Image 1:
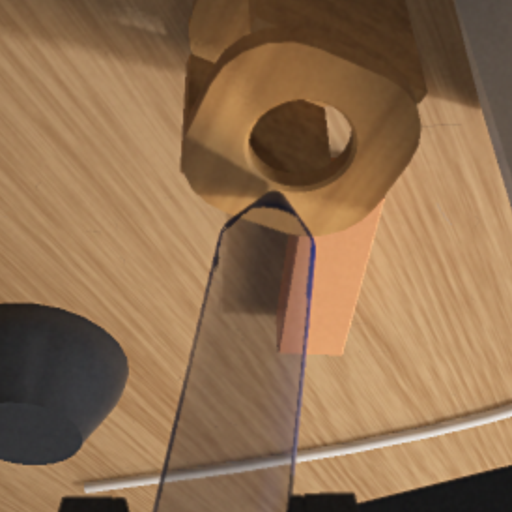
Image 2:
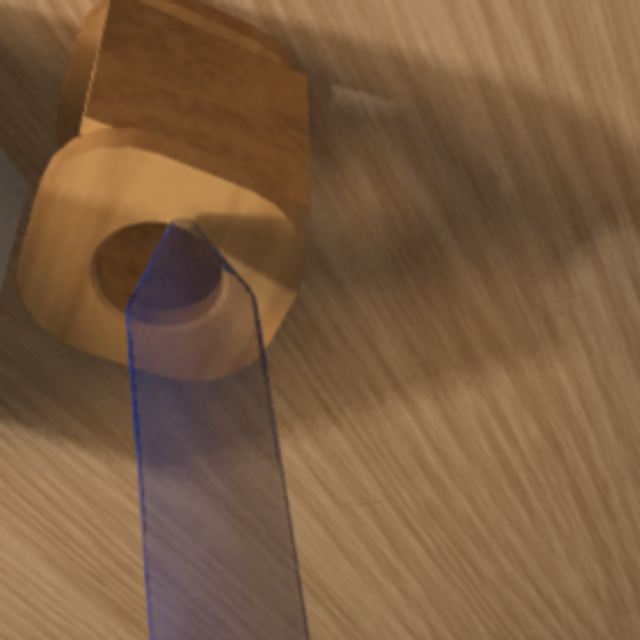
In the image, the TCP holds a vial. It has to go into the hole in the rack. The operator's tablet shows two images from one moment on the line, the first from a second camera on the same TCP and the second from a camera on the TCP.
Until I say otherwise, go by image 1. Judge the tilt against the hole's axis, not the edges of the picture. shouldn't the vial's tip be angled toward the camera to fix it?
yes
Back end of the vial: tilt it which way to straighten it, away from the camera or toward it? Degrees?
Away from the camera, 8°
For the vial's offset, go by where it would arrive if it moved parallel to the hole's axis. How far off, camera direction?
11.1 mm too far from the camera.
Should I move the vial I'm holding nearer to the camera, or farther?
I should move it nearer.
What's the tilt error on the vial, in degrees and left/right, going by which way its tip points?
7° right
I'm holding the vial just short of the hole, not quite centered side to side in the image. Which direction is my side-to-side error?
Leftward.
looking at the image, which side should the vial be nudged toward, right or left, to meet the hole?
right
